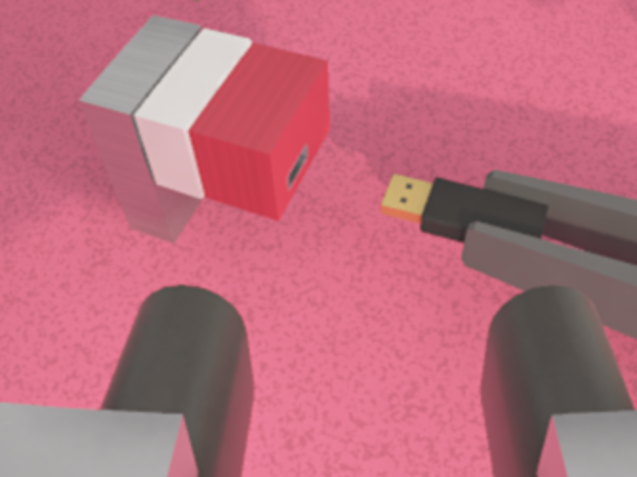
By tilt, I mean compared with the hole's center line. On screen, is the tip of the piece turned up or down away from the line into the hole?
down
